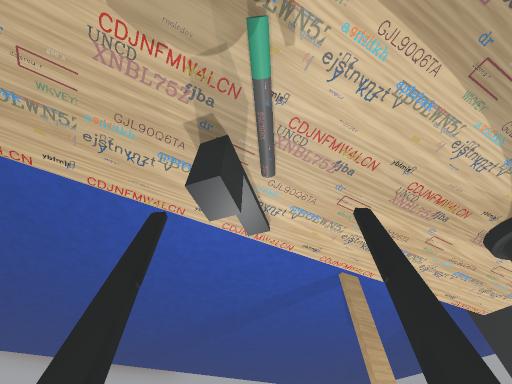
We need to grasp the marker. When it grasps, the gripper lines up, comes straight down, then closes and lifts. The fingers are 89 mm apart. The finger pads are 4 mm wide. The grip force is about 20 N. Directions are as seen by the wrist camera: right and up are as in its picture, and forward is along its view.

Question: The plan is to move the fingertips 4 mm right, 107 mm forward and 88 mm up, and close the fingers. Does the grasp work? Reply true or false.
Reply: true

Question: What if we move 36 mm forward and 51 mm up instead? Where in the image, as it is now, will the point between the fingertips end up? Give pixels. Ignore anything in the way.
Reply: (258, 127)

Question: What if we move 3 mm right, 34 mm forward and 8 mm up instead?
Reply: (263, 194)
